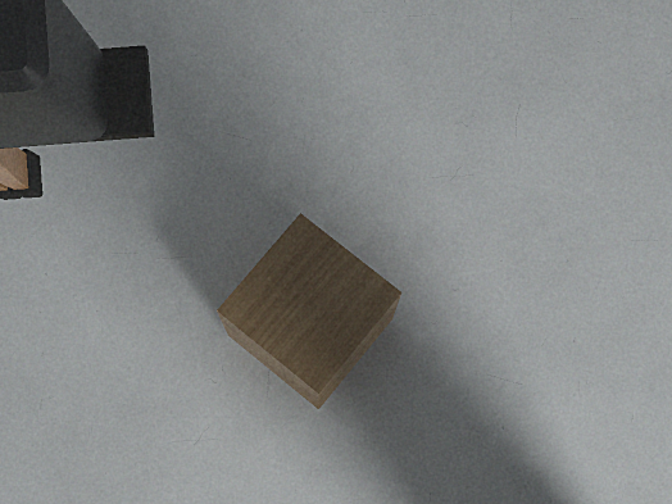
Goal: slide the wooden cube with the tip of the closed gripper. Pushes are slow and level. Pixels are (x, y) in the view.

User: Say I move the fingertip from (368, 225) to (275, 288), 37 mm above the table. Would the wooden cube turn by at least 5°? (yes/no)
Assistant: yes
